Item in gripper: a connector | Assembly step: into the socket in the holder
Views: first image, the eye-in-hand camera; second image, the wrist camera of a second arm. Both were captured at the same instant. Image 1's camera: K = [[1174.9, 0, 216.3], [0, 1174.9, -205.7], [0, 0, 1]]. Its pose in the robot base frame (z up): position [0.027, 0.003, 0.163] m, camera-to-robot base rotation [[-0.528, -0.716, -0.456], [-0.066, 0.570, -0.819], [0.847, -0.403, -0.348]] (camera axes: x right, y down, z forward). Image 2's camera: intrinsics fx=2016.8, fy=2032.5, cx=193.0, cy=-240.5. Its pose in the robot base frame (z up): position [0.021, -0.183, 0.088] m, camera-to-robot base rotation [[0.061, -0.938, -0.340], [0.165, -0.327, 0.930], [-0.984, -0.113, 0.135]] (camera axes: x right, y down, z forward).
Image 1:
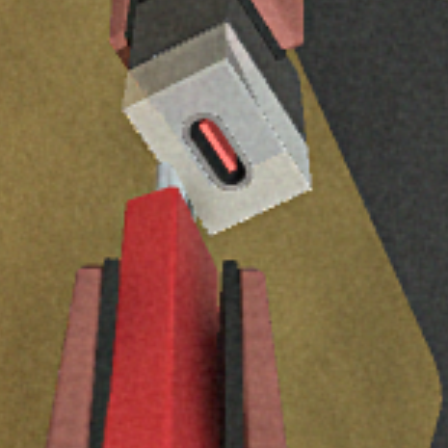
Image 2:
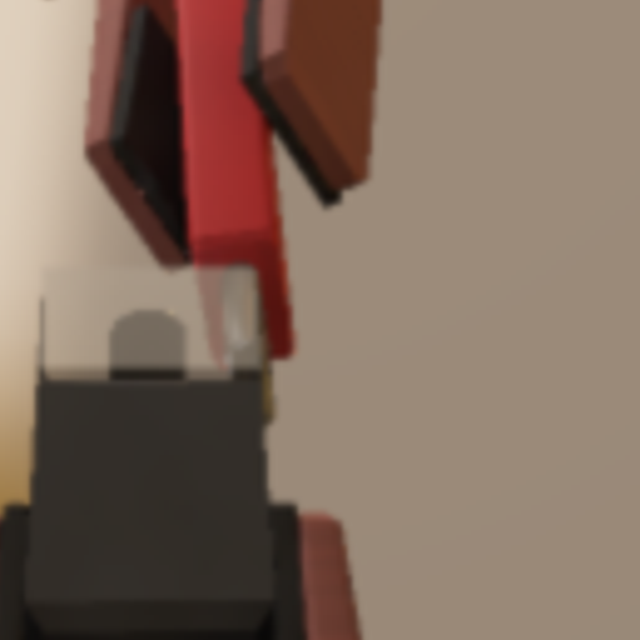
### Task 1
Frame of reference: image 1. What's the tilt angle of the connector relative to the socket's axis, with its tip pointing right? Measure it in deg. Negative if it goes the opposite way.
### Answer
-1

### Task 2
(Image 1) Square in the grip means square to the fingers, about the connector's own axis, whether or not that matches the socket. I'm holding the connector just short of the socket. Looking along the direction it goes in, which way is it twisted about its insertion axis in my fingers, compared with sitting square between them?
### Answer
Counterclockwise

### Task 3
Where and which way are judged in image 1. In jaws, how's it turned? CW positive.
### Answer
-23°

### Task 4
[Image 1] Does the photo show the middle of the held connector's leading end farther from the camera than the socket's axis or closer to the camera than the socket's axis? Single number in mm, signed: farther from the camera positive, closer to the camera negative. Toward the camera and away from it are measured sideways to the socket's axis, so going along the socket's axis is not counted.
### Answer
5

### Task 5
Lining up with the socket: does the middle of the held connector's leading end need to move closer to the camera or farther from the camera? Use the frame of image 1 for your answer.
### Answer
Closer

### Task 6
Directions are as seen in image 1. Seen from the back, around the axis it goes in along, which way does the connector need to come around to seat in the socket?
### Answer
Counterclockwise

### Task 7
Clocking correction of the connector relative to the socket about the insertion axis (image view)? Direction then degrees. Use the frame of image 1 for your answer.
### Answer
CCW 9 deg

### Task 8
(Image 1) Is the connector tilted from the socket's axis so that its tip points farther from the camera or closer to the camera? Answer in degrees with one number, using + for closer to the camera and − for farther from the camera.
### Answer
0
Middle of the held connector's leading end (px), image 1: (174, 191)
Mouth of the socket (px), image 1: (217, 152)
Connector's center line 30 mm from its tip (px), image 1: (166, 420)
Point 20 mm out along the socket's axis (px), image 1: (216, 286)
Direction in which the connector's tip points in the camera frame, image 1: [-0.01, -0.32, 0.95]
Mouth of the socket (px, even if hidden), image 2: (148, 369)
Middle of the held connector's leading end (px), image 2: (251, 388)
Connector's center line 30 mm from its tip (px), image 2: (225, 76)
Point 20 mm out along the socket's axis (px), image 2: (147, 147)
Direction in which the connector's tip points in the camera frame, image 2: [0.04, 0.52, -0.85]
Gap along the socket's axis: 0 mm
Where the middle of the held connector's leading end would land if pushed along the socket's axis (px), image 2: (251, 390)
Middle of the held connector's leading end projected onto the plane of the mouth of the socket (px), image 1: (174, 190)

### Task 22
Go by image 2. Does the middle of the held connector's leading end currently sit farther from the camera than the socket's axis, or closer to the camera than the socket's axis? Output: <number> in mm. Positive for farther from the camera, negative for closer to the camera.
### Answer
2

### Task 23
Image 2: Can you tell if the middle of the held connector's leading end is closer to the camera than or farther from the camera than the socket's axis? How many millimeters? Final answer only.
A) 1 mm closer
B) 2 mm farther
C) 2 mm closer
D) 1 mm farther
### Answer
B
